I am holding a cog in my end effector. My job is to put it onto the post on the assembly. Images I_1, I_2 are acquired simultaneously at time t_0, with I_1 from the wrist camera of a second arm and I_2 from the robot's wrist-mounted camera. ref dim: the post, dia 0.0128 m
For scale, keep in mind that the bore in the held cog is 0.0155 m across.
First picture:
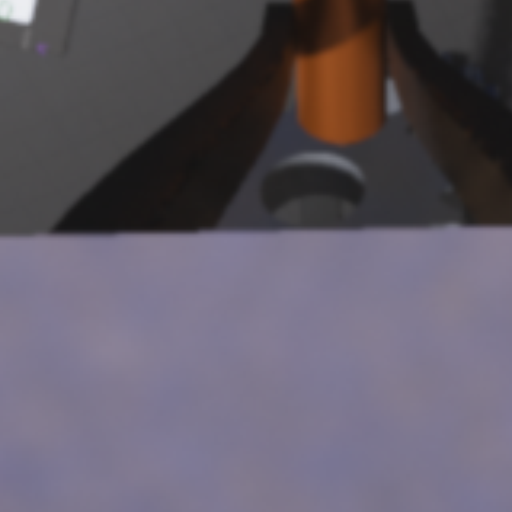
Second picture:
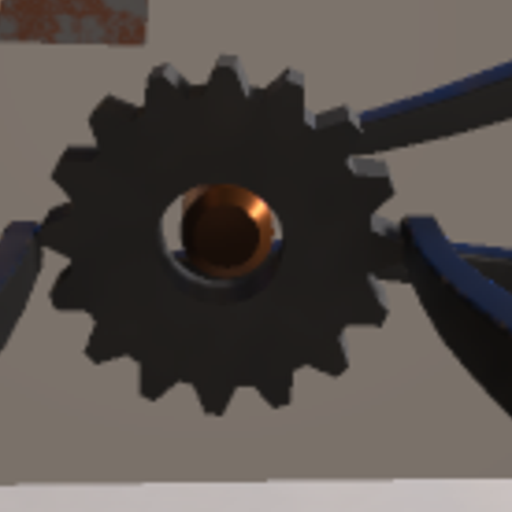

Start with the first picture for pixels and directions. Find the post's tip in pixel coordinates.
[342, 125]

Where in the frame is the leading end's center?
[312, 188]

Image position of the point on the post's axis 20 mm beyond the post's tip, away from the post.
[345, 237]

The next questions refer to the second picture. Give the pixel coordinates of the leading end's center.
[223, 224]

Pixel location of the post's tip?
[227, 236]

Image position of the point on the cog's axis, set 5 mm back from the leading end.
[221, 236]

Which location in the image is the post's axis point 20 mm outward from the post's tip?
[228, 280]

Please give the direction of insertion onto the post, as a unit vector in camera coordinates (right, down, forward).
[0.00, -0.13, 0.99]

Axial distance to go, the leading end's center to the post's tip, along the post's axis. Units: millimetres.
11.3 mm

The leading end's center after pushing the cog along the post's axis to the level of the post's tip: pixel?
[222, 202]

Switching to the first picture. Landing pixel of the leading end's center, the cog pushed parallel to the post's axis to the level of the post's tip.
[310, 124]

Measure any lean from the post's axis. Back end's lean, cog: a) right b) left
a

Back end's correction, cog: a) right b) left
b

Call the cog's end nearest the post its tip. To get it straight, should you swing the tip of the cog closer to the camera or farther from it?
farther

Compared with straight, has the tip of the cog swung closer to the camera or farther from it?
closer

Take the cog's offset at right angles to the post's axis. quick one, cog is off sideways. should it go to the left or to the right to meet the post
to the right

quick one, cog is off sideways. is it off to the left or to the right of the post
to the left

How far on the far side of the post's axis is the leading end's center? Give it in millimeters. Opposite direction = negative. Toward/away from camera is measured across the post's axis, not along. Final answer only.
+0.6
